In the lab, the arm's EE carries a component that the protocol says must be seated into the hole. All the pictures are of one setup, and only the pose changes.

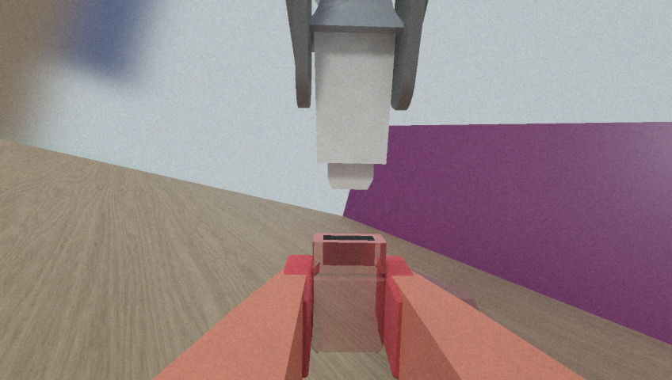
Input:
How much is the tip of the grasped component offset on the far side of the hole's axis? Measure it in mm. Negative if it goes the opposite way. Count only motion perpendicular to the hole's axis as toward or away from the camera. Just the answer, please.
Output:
0.0

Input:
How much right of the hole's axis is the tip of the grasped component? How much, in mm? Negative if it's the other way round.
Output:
0.0

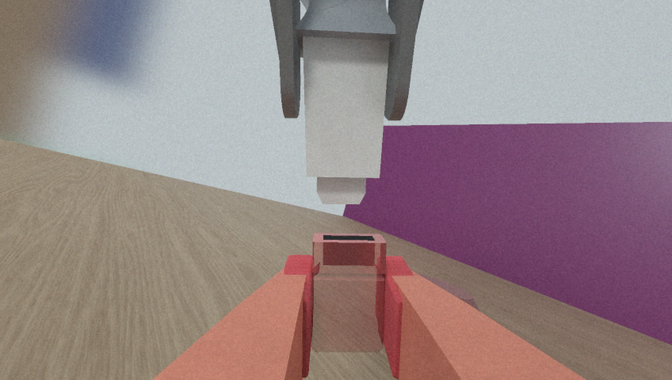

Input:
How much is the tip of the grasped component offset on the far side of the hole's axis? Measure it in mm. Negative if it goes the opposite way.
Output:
-4.5

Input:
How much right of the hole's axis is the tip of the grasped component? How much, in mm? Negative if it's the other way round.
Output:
-1.8

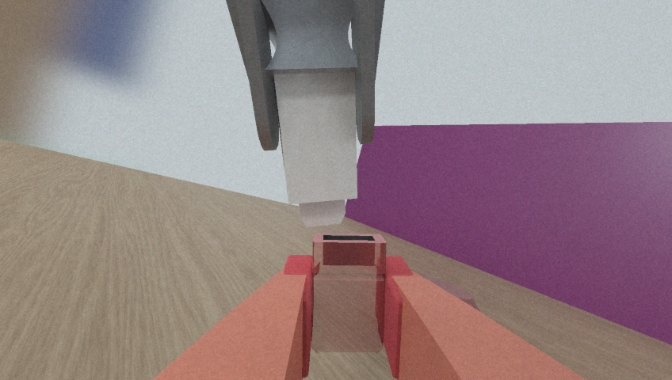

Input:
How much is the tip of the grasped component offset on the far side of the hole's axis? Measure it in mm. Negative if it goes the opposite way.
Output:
-0.4

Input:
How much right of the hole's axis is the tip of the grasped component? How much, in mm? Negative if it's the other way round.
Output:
-5.5

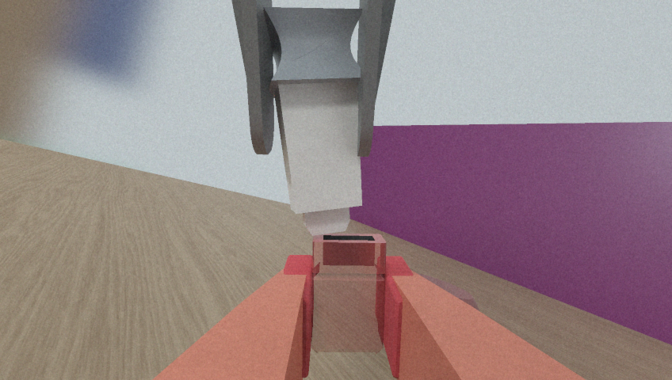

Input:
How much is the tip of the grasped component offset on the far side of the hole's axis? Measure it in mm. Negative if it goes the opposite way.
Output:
-0.1

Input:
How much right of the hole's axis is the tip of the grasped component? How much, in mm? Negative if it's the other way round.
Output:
-4.5
